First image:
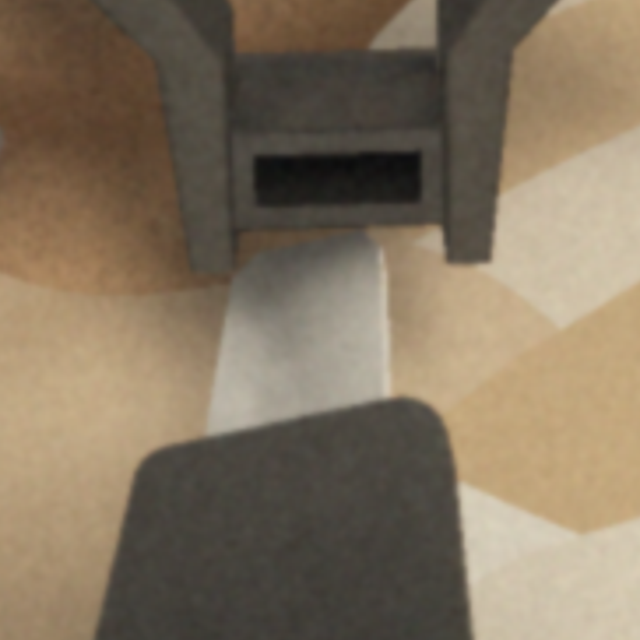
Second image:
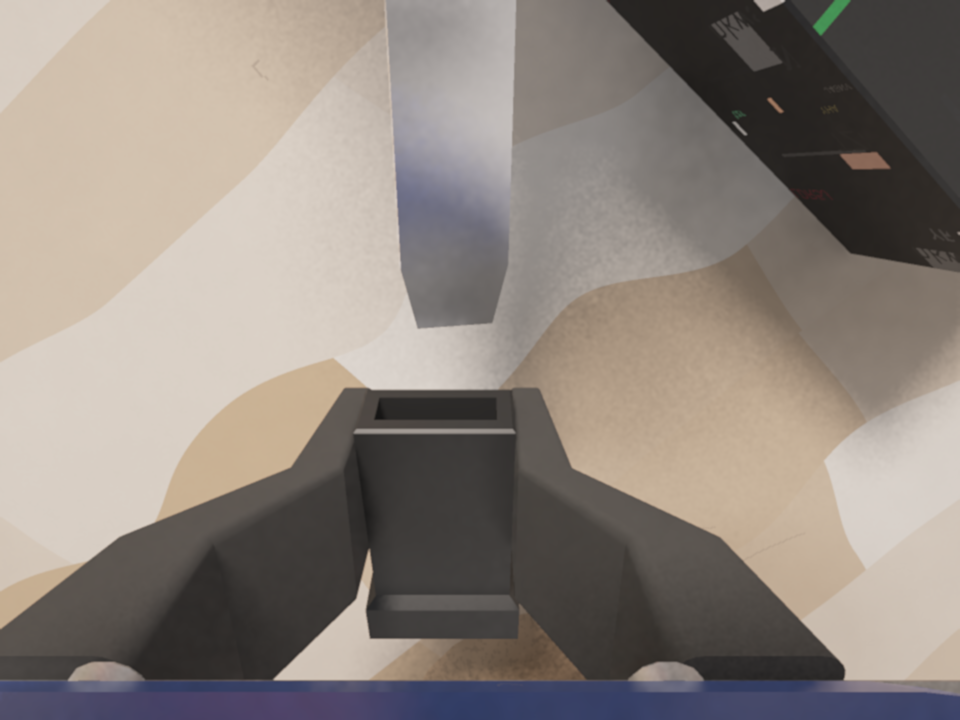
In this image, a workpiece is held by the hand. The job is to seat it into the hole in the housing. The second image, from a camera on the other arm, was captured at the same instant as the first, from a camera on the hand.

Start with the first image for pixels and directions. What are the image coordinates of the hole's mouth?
(337, 179)

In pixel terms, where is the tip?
(311, 247)

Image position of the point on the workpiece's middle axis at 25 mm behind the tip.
(304, 341)

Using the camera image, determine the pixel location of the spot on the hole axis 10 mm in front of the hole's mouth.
(337, 201)

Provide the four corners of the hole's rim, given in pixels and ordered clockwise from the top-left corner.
(252, 155), (421, 150), (422, 202), (254, 208)

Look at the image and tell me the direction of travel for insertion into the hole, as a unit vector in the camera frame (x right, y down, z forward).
[0.00, -0.37, 0.93]

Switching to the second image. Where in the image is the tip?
(454, 324)

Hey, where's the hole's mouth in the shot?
(436, 408)

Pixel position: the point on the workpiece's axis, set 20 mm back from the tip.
(452, 162)

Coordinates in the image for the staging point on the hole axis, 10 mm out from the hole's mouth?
(433, 342)

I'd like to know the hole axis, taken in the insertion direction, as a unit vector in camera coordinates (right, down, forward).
[0.00, 0.85, 0.52]

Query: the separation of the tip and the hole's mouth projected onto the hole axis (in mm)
10 mm

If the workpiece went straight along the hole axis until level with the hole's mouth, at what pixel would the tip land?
(456, 391)

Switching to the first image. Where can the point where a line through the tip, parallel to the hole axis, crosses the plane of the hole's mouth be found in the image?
(313, 222)

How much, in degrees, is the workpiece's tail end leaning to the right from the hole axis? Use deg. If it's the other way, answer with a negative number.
-0.3

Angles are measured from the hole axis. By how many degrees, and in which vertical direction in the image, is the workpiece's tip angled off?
4.2° up

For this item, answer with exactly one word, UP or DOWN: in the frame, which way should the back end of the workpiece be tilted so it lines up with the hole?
UP

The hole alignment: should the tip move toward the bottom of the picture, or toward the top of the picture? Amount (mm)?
Up, 4 mm

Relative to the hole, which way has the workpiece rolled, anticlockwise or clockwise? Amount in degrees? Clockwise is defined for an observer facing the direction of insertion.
Anticlockwise, 11.4 deg

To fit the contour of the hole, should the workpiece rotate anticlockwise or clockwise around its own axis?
Clockwise

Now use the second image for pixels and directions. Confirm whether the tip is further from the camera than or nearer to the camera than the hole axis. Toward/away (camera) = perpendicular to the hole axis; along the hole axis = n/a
Further

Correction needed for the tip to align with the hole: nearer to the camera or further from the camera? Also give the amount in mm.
Nearer, 4 mm

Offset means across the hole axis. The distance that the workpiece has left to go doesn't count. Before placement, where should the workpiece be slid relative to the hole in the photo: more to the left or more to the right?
It should be slid more to the left.

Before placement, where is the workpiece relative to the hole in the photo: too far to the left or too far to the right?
It's too far to the right.
